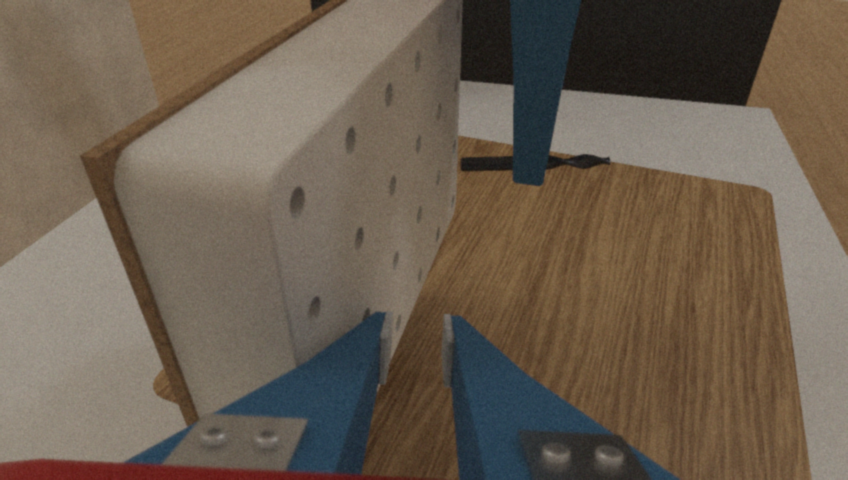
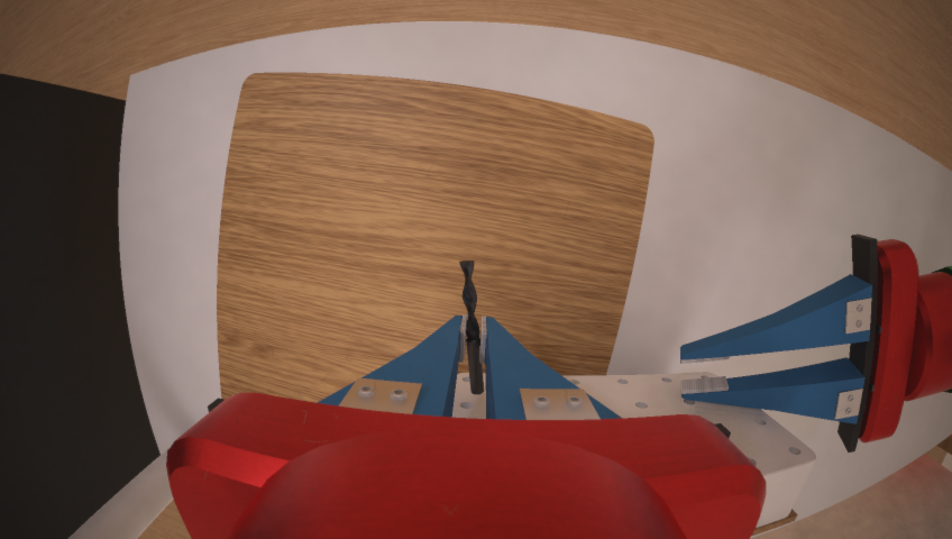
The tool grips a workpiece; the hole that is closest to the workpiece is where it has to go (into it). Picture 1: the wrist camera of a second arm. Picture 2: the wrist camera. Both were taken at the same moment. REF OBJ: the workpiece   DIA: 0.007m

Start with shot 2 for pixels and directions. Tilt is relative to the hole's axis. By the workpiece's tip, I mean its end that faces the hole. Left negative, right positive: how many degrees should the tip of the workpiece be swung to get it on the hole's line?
-7°
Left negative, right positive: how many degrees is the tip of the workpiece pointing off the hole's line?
7°
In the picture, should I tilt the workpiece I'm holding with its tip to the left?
Yes
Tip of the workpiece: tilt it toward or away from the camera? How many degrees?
Toward, 6°
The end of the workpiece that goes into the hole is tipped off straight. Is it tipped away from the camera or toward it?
away
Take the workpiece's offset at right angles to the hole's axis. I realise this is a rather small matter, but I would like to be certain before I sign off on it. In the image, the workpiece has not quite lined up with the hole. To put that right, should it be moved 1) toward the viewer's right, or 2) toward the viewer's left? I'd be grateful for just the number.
2
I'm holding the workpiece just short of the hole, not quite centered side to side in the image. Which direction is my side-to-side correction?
Leftward.
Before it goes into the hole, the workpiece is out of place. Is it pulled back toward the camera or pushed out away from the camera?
Pushed out
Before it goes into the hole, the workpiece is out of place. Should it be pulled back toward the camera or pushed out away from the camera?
Pulled back
